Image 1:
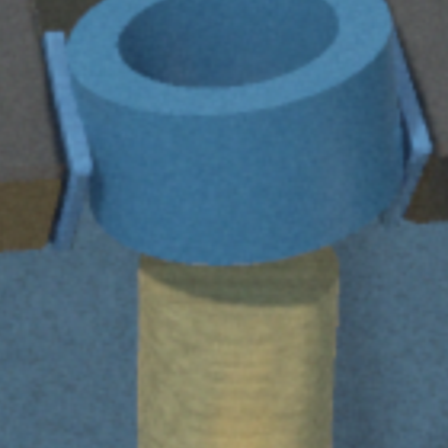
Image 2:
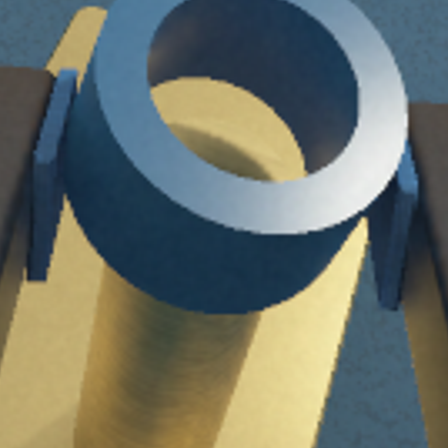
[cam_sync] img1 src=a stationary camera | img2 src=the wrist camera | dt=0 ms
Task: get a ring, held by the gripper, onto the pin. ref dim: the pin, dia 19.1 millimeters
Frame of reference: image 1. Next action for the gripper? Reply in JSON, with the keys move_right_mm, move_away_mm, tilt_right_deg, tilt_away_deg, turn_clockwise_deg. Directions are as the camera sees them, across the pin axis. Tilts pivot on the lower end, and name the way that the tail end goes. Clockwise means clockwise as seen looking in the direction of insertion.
{"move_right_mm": -0.4, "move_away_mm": -1.8, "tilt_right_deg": 7, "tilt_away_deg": 1, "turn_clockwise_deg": 0}

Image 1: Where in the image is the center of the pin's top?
[239, 264]

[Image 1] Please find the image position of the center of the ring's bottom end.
[246, 180]

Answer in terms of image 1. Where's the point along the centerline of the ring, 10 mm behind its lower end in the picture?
[235, 88]

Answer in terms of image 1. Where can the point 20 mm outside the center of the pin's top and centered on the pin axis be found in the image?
[245, 78]

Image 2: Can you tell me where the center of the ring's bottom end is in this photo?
[209, 166]

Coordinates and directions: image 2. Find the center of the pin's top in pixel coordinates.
[207, 196]

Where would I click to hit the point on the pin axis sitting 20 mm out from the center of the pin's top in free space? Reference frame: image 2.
[237, 85]

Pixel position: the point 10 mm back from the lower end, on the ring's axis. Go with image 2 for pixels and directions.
[237, 112]

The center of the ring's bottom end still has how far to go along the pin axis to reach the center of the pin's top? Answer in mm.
8.2 mm

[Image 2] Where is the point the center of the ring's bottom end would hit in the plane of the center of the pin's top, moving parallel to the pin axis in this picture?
[198, 209]

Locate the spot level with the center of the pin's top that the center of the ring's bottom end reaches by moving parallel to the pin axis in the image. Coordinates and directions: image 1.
[243, 255]

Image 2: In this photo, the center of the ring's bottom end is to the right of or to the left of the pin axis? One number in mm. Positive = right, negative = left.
-0.6

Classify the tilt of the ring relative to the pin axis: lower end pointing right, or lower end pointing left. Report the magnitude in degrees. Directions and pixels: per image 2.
Left, 7°
